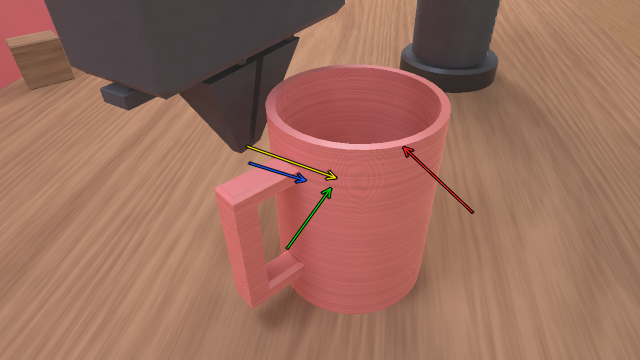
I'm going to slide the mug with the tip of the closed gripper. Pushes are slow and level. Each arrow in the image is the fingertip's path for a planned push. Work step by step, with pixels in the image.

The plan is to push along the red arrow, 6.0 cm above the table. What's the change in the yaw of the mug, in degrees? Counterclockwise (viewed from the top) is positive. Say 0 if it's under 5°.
Center of mass: (343, 204)
Path: (472, 212) to (404, 147)
Looking along the push, its line passes 3.3 cm right of the center of mass.
Pushing on the right turns it counterclockwise.
Answer: 36
